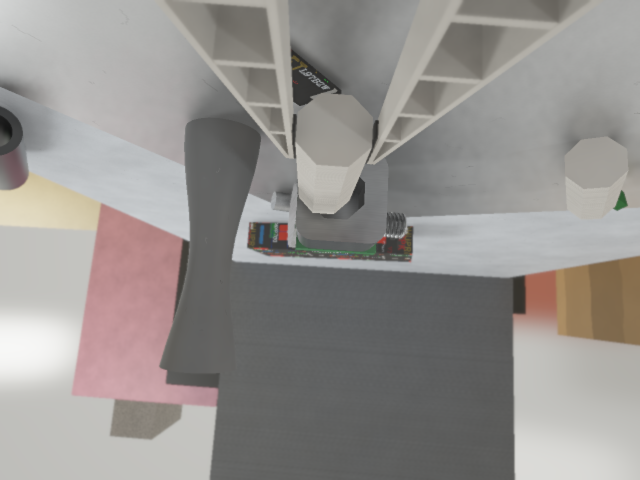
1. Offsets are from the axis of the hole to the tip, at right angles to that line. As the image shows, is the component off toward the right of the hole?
No
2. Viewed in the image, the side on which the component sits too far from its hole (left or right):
Left
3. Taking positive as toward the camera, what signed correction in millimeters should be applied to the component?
-2.6 mm
